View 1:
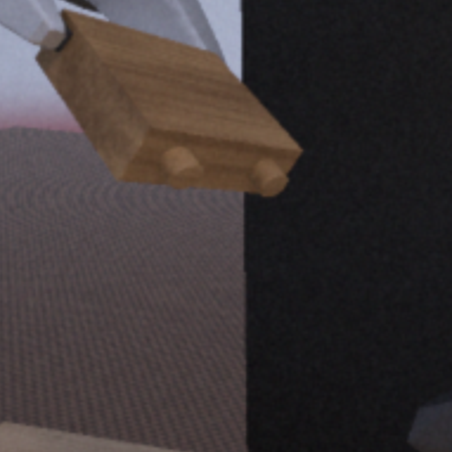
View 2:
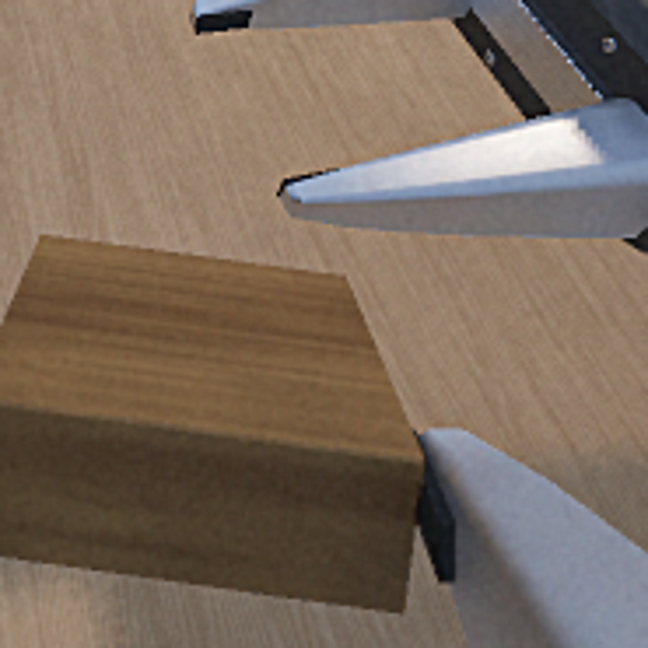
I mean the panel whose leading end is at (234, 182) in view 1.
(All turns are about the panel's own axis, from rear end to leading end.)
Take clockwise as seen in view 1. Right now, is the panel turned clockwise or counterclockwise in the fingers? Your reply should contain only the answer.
counterclockwise

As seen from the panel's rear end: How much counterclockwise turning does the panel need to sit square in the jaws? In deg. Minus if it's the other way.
7

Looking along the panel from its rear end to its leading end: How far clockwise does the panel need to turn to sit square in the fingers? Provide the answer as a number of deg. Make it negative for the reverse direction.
-7
